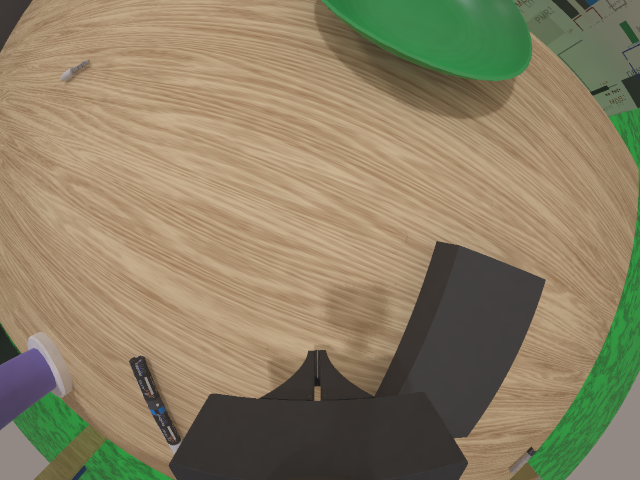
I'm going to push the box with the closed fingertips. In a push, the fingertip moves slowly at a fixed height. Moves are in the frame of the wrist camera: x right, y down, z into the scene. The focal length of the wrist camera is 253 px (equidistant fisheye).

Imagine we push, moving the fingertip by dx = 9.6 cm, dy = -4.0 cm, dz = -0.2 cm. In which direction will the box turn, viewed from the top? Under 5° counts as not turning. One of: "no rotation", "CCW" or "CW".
CW

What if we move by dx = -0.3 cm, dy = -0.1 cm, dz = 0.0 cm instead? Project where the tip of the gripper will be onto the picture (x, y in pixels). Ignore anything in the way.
[313, 353]

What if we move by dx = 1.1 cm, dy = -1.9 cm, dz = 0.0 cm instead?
[334, 327]

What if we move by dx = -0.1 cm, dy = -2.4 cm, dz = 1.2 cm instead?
[315, 314]

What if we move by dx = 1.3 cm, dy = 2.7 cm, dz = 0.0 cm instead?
[337, 389]
